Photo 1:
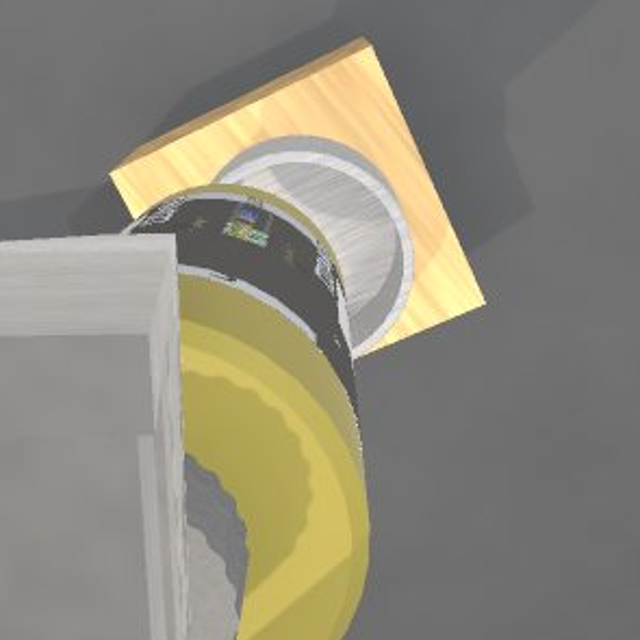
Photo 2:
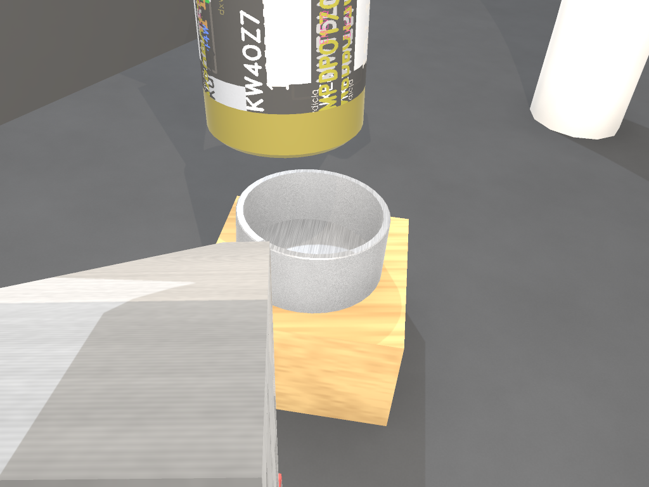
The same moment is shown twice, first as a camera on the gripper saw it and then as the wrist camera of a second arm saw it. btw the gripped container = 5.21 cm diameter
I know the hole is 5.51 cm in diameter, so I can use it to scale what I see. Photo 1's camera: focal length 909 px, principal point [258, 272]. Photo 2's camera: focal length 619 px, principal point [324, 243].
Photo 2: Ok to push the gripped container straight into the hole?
No. Tilt the gripped container's rear end 4° right, pivoting on its leading end. Move the gripped container 12.0 mm right and 10.0 mm to the far side. Then guide it straight in.

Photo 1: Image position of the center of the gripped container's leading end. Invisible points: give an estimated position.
[225, 301]

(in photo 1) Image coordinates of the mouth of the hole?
[297, 266]

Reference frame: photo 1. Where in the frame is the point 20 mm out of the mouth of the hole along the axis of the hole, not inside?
[296, 290]

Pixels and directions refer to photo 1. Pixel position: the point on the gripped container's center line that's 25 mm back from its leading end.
[211, 335]

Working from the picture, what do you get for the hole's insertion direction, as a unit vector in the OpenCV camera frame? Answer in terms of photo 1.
[0.06, -0.30, 0.95]

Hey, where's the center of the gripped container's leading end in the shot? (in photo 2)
[285, 123]

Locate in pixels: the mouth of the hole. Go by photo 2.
[313, 209]

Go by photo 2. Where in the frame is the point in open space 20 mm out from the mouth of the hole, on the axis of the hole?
[317, 165]

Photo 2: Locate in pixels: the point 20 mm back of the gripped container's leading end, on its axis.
[284, 65]

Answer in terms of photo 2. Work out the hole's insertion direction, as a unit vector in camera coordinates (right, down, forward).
[-0.08, 0.78, 0.62]

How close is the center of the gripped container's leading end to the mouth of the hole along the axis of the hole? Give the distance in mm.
41.4 mm

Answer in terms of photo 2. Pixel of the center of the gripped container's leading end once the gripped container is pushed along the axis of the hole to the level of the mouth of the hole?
[281, 222]

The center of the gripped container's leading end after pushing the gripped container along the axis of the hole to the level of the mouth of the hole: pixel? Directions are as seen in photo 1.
[240, 248]
